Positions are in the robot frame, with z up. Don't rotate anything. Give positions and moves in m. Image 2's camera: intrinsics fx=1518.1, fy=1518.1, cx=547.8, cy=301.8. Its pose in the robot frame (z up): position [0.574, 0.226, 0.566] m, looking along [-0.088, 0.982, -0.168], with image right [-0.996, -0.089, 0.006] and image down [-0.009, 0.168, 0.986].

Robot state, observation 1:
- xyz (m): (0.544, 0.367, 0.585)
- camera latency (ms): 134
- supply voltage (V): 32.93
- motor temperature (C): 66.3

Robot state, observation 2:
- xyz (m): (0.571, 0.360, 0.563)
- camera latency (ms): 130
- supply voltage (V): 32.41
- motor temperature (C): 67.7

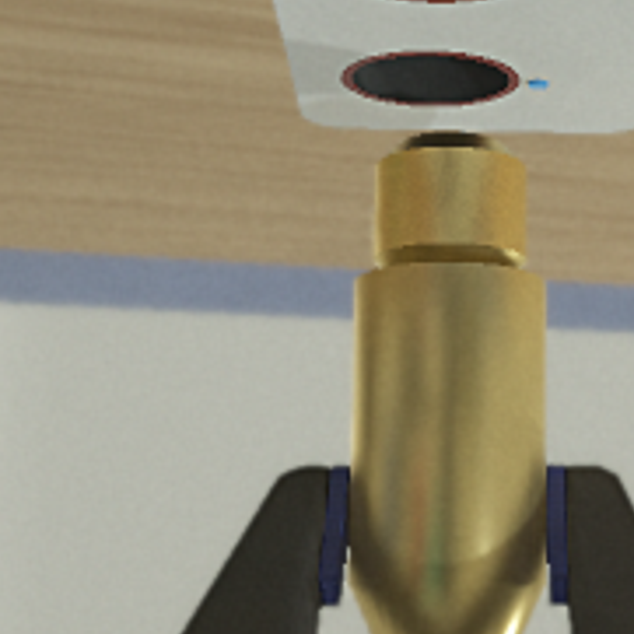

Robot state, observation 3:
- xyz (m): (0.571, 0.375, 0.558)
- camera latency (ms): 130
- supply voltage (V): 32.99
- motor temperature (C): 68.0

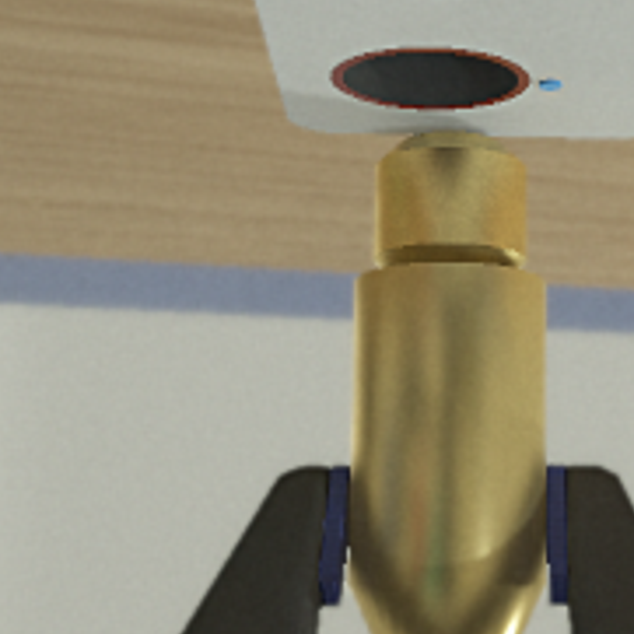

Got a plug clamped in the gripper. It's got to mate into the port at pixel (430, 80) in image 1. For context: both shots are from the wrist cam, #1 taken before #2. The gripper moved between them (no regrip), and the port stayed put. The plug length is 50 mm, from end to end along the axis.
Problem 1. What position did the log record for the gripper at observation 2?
(0.571, 0.360, 0.563)
